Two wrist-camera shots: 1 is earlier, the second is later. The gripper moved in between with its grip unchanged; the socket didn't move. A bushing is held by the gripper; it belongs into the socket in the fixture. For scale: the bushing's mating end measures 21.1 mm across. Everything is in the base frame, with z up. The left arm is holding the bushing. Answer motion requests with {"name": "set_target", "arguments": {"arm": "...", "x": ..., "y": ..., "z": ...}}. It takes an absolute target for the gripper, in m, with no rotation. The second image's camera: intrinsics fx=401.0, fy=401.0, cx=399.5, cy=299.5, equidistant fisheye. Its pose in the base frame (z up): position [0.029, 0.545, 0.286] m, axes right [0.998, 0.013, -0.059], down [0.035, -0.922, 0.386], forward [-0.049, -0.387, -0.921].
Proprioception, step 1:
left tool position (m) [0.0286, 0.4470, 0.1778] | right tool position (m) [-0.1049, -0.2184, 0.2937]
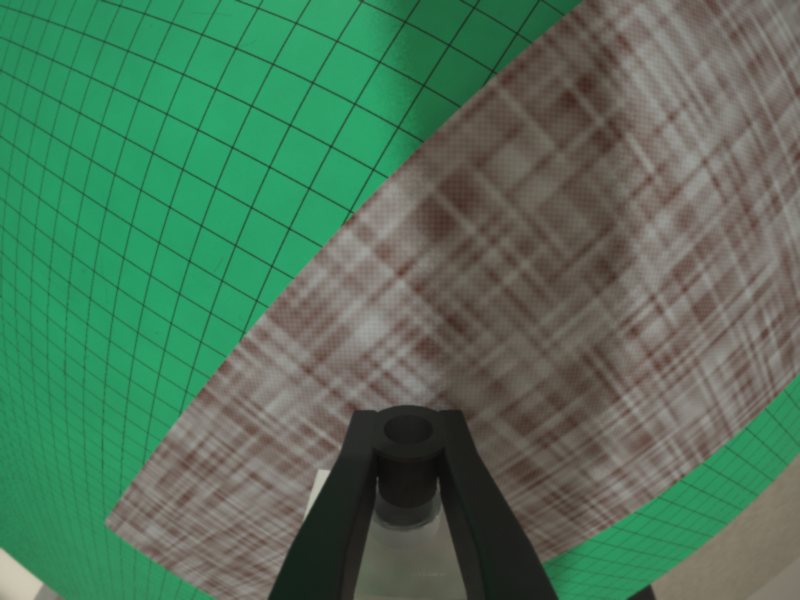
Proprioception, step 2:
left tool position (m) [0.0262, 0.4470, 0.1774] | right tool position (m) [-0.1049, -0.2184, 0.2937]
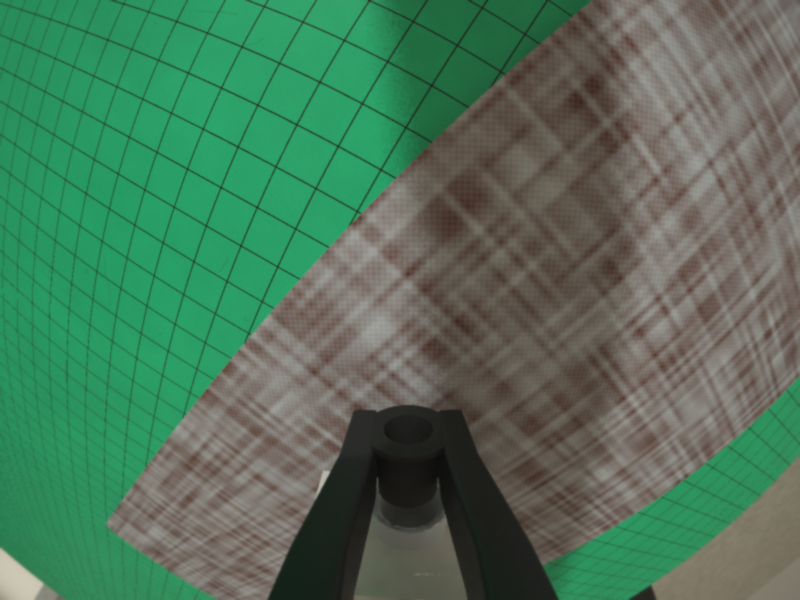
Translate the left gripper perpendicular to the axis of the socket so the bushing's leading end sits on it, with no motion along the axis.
{"name": "set_target", "arguments": {"arm": "left", "x": 0.0272, "y": 0.4470, "z": 0.1773}}
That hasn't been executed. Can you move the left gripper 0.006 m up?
{"name": "set_target", "arguments": {"arm": "left", "x": 0.0262, "y": 0.4470, "z": 0.1834}}
